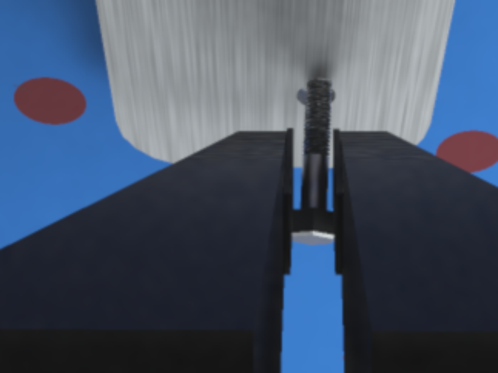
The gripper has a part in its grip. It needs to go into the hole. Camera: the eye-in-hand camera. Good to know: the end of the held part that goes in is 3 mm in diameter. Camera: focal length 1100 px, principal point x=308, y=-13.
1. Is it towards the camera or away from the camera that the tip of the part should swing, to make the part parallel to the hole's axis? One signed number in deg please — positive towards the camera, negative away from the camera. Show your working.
If it were straight, the part would be seen about 53° from end-on
It's seen about 69° from end-on
Its tail end leans 69 - 53 = 16° away from the camera, so its tip points towards the camera
Answer: -16
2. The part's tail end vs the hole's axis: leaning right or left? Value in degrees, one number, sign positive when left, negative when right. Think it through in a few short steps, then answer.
Tip at x=319, y=82
10 mm back along its center line: x=315, y=168
If it were straight, that would be at x=321, y=157
The difference has a component of 6.2 px left
At about 9.36 px/mm, that's 6.2 / 9.36 = 0.7 mm
Its tail end leans asin(0.7 / 10) = 4° that way, so its tip points right
Answer: 4
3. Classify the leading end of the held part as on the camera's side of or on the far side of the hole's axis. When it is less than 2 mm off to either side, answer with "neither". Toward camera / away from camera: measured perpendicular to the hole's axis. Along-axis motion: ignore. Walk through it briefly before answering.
Tip at x=319, y=82, hole at x=316, y=95
Gap along the axis ≈ 0.5 mm
Pushed straight in, it lands at x=319, y=78
Its miss has a component of 17.5 px towards the camera
Scale that way ≈ 5.32 px/mm
Offset = 17.5 / 5.32 = 3.3 mm
Answer: Camera's side
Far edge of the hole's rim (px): x=316, y=107
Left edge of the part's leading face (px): x=306, y=81
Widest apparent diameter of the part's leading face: 27 px
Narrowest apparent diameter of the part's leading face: 9 px
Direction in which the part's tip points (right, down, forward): [0.05, -0.90, 0.43]
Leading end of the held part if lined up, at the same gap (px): x=316, y=99
